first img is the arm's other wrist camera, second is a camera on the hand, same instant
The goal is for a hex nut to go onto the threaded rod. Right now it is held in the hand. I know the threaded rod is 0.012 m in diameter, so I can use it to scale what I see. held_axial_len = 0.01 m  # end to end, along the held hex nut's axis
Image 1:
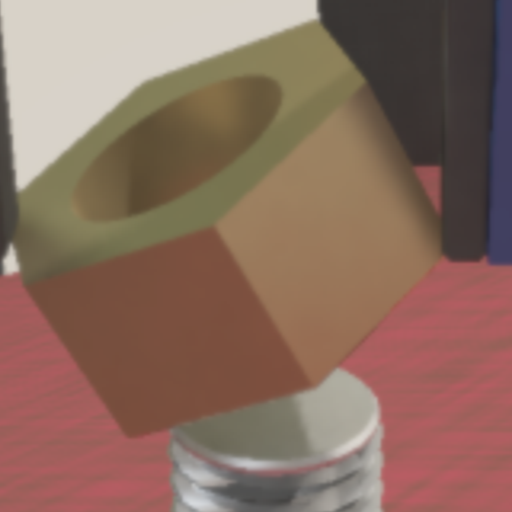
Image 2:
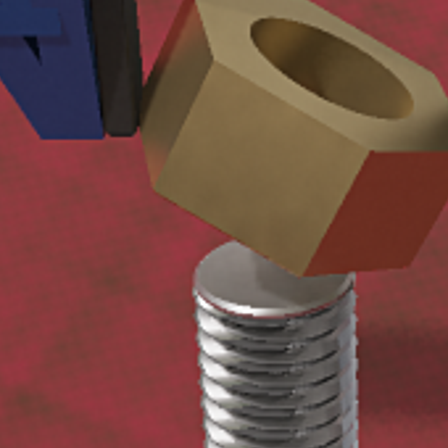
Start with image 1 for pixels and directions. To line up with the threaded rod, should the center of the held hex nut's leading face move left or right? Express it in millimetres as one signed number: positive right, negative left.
0.0

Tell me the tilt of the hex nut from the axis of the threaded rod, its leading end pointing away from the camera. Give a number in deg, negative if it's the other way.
0

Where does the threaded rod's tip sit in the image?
(274, 406)

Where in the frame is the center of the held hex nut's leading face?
(271, 304)

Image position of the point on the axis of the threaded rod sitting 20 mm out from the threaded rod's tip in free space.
(265, 59)

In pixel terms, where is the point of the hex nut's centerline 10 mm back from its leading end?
(177, 150)

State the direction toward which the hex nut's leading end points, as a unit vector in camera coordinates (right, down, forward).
[0.45, 0.73, 0.52]

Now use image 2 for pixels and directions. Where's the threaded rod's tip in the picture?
(273, 269)

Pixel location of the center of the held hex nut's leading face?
(269, 190)

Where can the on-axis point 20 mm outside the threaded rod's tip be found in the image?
(261, 3)

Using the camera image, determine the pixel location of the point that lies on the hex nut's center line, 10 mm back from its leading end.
(331, 69)

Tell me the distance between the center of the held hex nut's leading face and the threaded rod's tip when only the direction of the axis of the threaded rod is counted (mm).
6.4 mm

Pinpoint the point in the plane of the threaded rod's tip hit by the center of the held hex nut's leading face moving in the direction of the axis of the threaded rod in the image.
(273, 269)

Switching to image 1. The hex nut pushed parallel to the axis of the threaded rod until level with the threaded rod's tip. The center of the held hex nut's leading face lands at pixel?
(274, 406)

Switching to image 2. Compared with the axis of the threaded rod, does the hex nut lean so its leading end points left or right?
left

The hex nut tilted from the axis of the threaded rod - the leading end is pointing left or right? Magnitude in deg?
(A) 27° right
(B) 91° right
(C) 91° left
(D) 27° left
D
